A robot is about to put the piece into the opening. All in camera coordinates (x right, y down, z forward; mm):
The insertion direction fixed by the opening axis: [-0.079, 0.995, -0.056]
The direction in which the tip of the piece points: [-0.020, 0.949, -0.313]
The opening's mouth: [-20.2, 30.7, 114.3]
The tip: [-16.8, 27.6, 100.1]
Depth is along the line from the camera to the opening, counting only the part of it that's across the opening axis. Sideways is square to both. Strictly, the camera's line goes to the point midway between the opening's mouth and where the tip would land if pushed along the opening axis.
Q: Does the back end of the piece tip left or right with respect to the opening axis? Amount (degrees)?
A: Left, 0.9°

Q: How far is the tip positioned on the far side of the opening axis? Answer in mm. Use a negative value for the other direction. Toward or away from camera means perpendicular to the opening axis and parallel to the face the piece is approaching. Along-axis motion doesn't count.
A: -14.7

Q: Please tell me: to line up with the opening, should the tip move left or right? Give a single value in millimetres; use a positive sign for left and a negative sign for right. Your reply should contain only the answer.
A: +1.1

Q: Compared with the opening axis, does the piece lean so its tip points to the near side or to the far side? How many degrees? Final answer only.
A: Near side, 15.4°
